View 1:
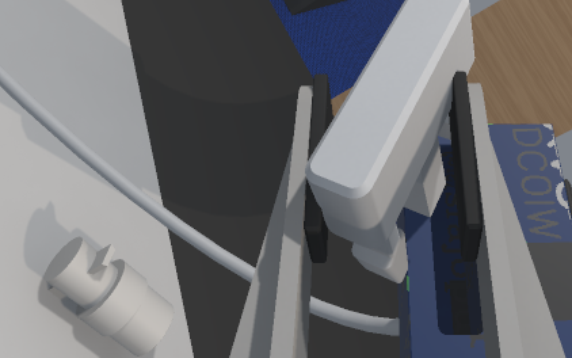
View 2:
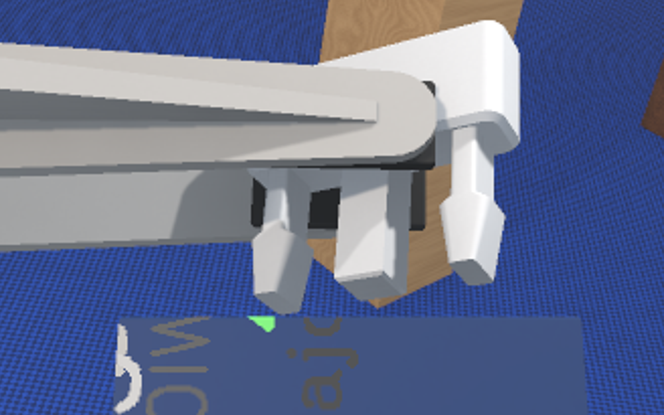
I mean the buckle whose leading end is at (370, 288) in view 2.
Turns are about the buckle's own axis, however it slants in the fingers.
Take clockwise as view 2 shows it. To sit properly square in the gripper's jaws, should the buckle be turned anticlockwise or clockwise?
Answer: Clockwise
